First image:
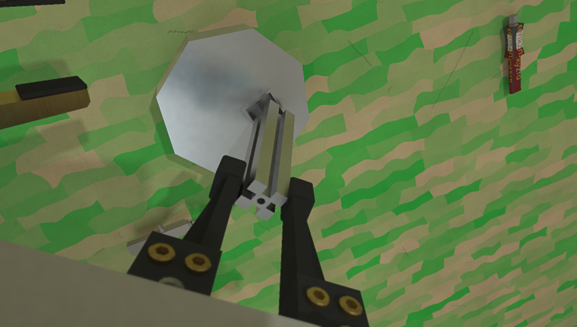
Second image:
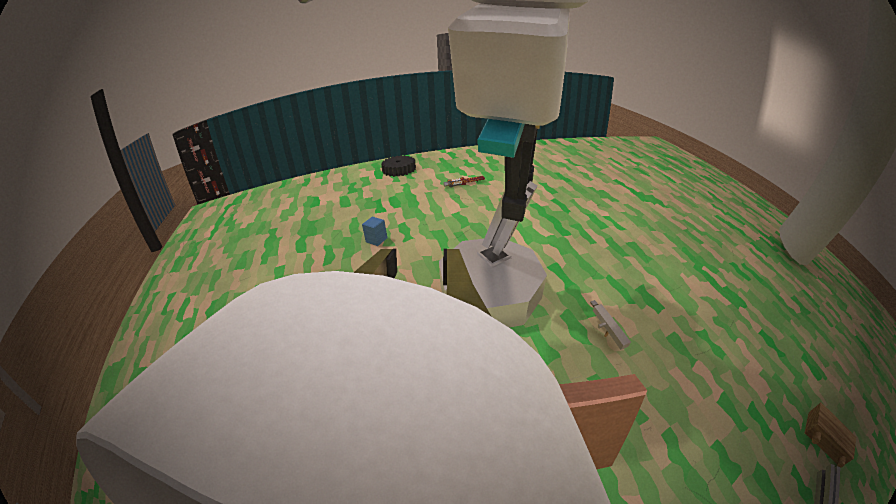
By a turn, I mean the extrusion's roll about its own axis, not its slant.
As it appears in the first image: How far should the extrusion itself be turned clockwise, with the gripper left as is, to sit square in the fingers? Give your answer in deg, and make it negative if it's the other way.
-16
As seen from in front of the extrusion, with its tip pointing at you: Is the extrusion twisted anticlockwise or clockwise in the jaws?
anticlockwise
